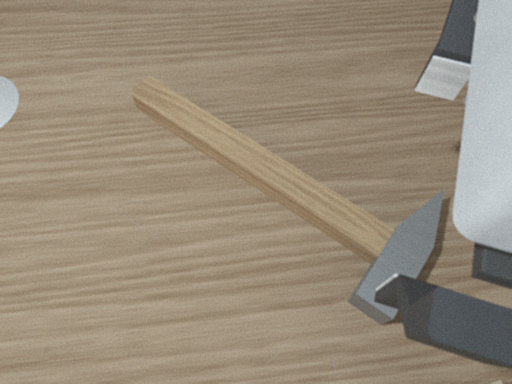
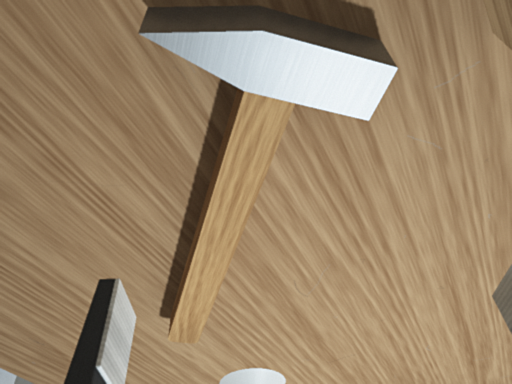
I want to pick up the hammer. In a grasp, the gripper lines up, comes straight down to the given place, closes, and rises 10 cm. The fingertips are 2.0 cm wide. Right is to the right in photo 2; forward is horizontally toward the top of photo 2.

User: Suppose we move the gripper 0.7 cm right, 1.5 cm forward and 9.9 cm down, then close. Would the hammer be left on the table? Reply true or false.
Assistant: false

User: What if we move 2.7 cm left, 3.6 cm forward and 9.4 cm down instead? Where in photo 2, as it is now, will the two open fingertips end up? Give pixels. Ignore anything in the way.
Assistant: [79, 37] and [359, 22]

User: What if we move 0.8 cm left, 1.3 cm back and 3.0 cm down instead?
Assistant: [128, 247] and [429, 230]

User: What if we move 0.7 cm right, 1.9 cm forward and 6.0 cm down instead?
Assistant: [165, 122] and [465, 106]

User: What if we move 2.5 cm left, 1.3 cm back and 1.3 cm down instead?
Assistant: [66, 289] and [395, 270]
